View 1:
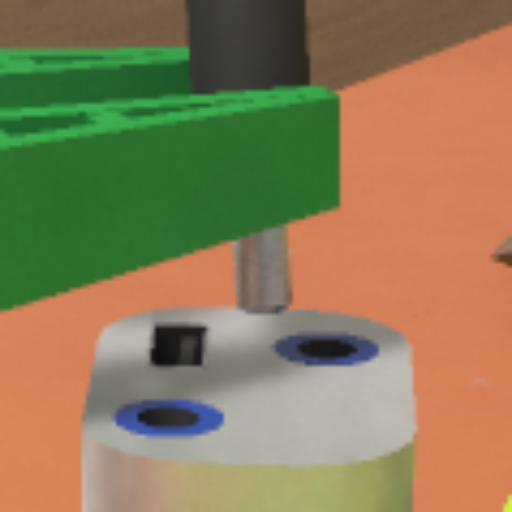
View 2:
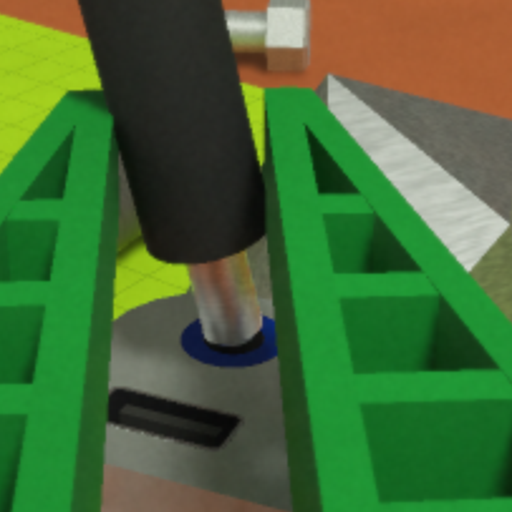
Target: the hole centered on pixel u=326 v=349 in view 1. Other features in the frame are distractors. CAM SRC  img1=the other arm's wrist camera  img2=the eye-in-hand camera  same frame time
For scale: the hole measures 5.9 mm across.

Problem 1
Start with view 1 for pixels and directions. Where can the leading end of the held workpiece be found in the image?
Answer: (264, 312)

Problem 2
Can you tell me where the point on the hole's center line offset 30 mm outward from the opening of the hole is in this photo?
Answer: (336, 51)

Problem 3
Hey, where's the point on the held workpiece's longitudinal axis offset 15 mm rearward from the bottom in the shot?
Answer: (255, 158)

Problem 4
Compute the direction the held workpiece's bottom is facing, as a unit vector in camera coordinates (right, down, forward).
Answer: [0.07, 0.98, 0.16]

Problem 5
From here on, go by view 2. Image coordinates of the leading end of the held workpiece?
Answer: (235, 334)

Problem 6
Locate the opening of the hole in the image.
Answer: (234, 338)

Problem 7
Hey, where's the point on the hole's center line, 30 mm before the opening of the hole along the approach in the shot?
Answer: (233, 49)

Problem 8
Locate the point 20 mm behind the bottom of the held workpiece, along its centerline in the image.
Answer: (186, 141)

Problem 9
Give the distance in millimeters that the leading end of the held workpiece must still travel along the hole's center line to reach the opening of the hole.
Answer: 5 mm

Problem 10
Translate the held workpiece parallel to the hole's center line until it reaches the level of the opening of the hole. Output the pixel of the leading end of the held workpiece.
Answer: (235, 377)

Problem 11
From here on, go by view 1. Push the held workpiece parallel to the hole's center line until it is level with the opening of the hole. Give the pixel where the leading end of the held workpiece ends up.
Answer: (263, 357)

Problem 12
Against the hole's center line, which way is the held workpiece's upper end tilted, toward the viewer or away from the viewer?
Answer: away

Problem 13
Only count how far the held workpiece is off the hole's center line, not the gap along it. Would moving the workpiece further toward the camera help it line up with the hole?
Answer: No

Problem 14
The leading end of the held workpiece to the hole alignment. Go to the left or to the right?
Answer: right

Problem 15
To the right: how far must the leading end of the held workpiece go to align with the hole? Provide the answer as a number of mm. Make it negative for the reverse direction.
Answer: 6
